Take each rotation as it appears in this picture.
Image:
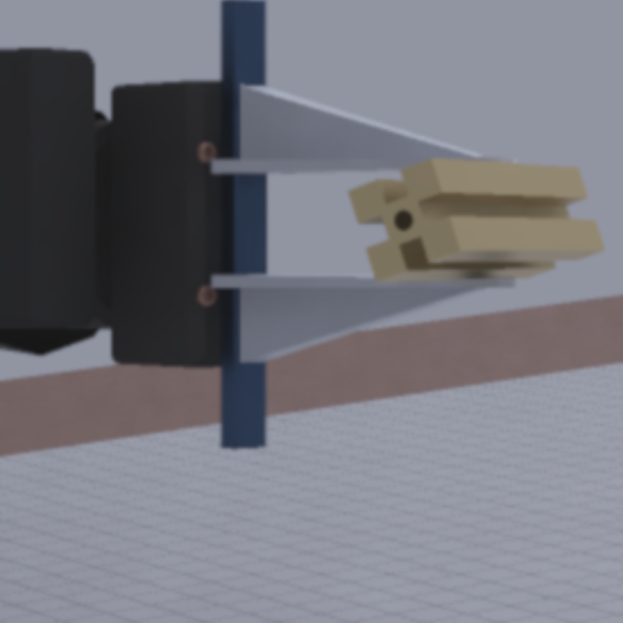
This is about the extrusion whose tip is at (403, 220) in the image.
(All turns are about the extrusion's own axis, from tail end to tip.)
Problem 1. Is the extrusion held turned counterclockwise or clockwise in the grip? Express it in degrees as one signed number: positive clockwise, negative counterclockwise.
-19

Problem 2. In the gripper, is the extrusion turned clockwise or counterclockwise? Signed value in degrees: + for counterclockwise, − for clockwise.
19

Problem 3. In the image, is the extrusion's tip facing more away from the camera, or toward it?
Toward
